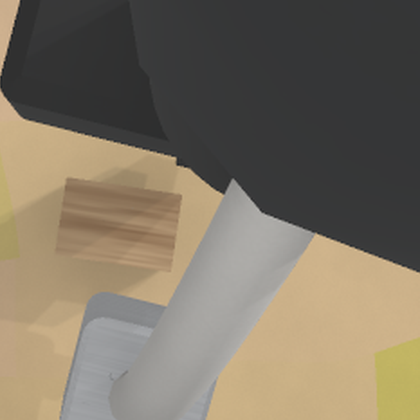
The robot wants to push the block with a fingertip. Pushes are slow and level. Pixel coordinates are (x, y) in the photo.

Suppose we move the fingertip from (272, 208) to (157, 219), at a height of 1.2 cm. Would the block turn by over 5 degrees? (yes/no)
no
